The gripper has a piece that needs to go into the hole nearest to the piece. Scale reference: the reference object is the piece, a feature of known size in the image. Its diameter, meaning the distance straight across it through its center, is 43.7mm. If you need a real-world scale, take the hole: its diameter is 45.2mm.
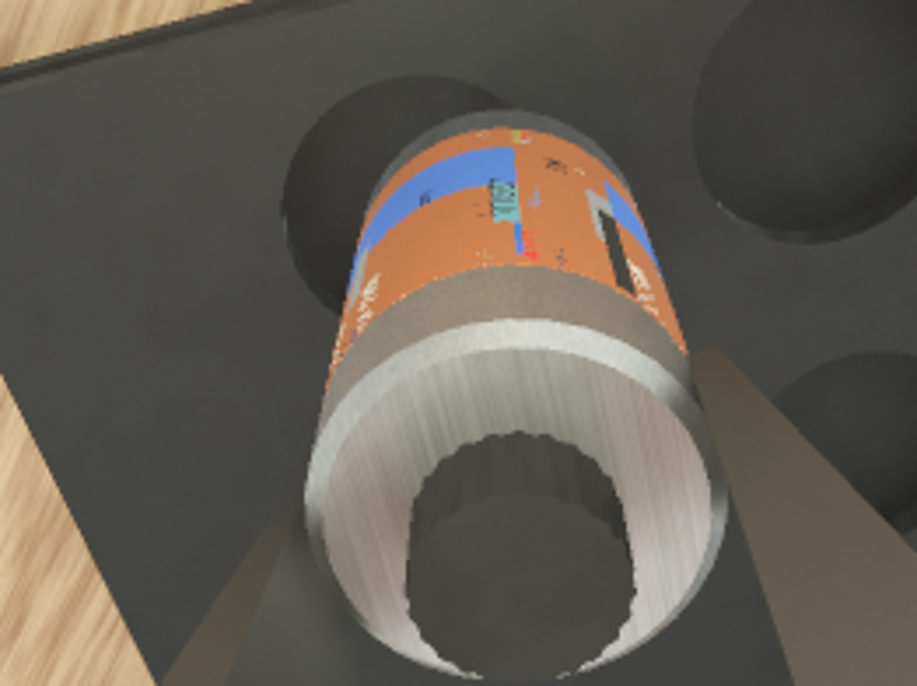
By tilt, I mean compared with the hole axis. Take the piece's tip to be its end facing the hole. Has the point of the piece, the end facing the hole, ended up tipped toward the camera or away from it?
Away from it
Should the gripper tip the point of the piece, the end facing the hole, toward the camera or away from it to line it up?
Toward the camera
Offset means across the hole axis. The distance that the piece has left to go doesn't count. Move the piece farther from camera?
No
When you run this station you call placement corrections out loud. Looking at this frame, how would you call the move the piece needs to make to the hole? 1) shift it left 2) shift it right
1
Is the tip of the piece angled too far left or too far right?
Too far right
